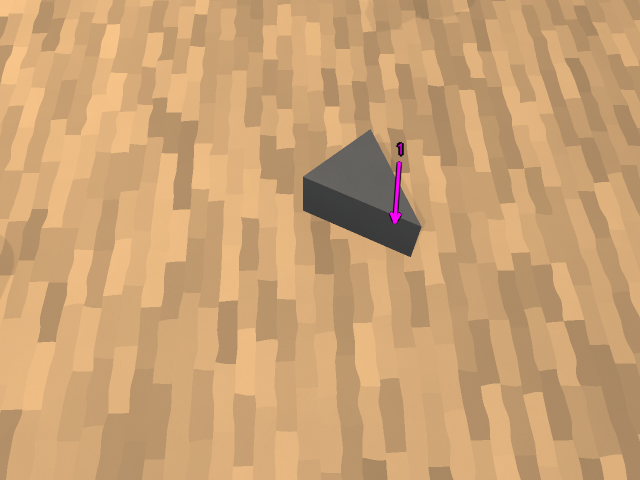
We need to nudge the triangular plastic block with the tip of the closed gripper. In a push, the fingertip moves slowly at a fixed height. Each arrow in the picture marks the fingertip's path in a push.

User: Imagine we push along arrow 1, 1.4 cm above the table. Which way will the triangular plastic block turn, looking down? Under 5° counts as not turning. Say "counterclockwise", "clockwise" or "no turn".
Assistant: clockwise
